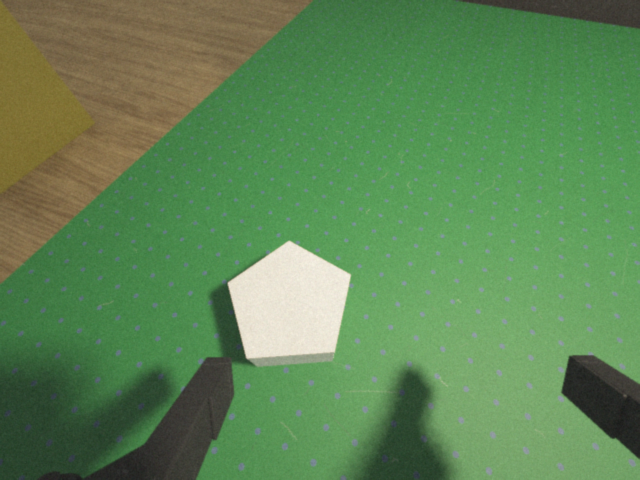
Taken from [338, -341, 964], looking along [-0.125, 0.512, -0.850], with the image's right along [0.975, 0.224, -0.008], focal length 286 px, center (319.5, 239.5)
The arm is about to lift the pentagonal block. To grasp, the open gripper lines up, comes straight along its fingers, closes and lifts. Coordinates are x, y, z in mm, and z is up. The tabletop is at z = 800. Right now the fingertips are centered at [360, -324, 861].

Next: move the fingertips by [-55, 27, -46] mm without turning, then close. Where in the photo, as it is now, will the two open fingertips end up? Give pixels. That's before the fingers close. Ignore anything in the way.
[179, 308] and [382, 306]

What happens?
It's held firmly, and lifts cleanly.
